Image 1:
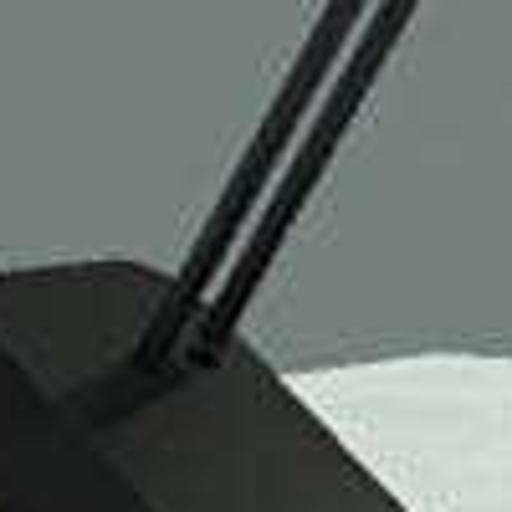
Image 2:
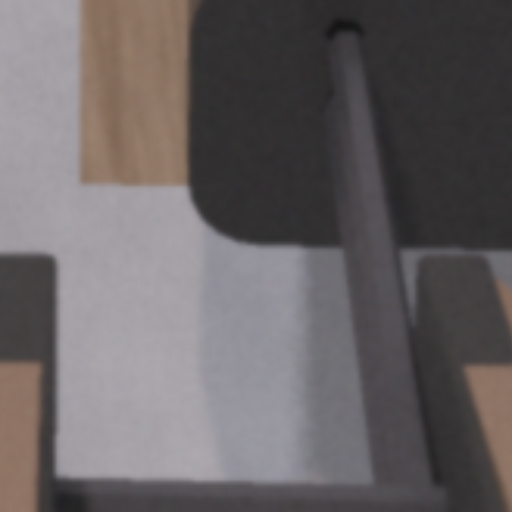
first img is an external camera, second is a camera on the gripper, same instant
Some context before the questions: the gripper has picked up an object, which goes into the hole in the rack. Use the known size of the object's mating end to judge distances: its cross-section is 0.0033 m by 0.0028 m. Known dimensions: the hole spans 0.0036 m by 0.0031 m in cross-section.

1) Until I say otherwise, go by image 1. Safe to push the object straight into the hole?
Yes. It's lined up and straight, so guide it straight in.
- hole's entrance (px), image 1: [201, 356]
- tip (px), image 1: [209, 342]
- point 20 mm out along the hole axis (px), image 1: [296, 187]
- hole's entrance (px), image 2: [345, 37]
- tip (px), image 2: [346, 45]
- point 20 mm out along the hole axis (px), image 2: [361, 143]
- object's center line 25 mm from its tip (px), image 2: [368, 183]
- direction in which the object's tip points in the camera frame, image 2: [0.06, -0.40, 0.91]
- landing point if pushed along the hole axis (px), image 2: [344, 37]
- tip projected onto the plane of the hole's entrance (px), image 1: [201, 356]

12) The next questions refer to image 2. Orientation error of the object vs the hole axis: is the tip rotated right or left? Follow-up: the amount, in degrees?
0°

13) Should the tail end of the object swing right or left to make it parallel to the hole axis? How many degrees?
0°
